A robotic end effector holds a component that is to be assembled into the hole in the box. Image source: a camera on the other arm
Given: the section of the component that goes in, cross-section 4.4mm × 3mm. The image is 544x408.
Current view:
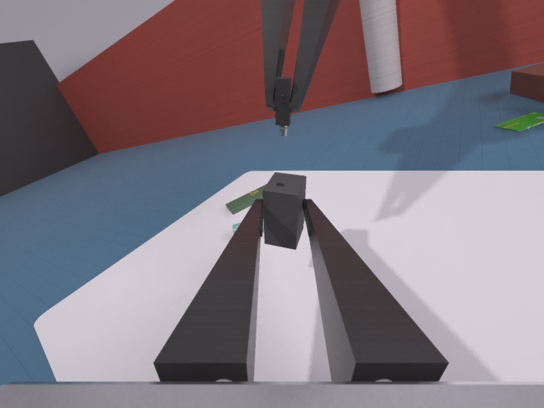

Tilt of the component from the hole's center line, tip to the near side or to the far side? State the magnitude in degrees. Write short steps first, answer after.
If it were straight, the component would be seen about 72° from end-on
It's seen about 68° from end-on
Its back end leans 72 - 68 = 4° to the near side, so its tip points to the far side
=> Far side, 4°

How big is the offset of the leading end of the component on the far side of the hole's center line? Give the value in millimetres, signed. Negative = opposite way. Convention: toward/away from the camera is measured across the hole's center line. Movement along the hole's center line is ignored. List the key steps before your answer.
Tip at (283, 135), hole at (280, 184)
Gap along the axis ≈ 24.9 mm
Pushed straight in, it lands at (282, 176)
Its miss has a component of 8.1 px to the far side
Scale that way ≈ 0.81 px/mm
Offset = 8.1 / 0.81 = 10.0 mm
=> 10.0

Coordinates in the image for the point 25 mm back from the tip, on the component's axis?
(283, 85)

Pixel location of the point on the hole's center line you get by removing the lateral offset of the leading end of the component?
(280, 141)
